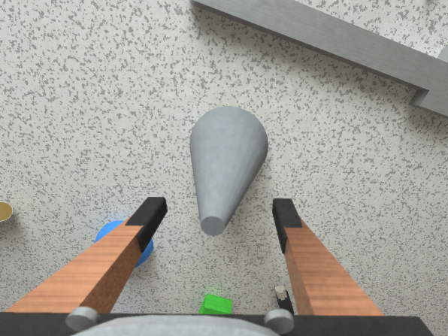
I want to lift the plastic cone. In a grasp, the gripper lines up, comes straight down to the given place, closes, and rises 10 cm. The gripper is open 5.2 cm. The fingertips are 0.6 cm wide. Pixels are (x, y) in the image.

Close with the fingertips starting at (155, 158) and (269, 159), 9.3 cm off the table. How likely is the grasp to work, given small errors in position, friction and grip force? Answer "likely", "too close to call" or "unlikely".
unlikely
